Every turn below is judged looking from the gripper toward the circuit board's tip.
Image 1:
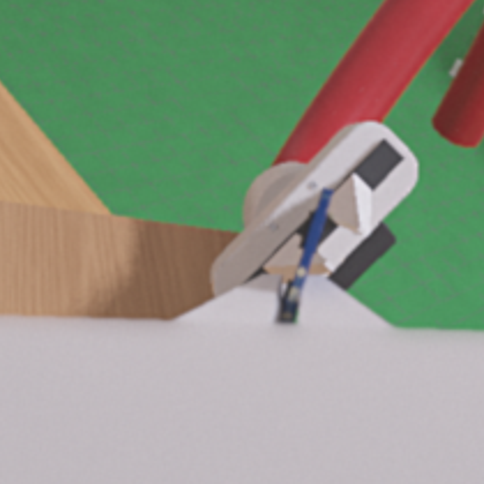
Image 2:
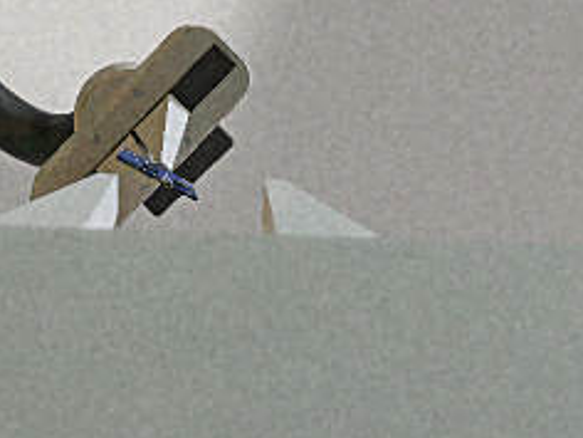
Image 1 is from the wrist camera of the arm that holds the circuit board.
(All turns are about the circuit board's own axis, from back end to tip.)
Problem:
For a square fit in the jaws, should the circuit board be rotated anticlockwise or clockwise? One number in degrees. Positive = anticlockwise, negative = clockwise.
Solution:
16
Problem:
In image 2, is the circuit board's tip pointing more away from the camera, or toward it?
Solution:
toward
